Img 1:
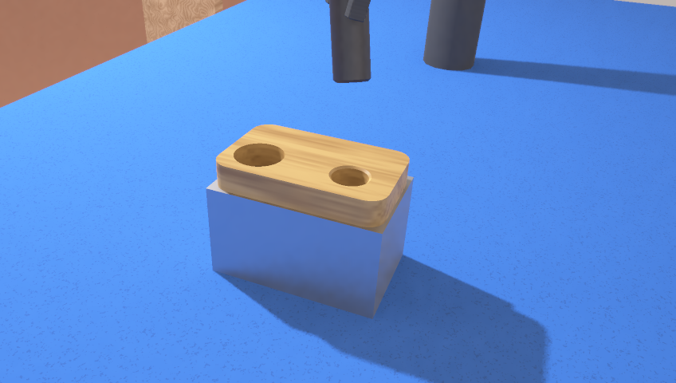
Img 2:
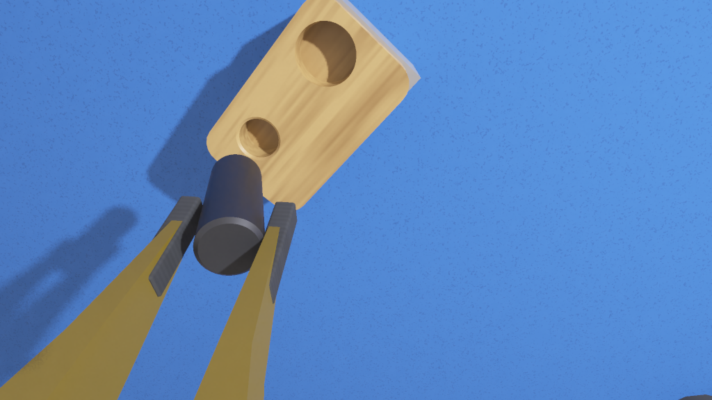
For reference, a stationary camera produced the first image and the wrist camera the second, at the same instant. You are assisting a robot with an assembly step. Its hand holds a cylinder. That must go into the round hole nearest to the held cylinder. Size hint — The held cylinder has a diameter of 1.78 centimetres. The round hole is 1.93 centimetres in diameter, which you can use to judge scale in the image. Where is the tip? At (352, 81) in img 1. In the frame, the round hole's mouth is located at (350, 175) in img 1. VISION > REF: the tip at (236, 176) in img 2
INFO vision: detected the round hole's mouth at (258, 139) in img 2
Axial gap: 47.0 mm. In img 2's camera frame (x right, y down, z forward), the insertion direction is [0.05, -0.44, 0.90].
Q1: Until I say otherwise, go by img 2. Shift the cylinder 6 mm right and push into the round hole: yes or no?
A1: No. That move goes the wrong way. Tilt the cylinder's rear end 17° left, pivoting on its tip. Shift the cylinder 6 mm left. Then push it straight in.
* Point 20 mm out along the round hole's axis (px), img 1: (352, 139)
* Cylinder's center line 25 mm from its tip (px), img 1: (349, 25)
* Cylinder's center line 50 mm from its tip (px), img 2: (230, 248)
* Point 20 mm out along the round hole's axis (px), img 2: (244, 152)
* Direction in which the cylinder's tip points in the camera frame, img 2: [-0.25, -0.43, 0.87]
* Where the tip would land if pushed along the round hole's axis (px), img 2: (270, 139)
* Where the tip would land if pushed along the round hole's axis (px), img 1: (345, 170)
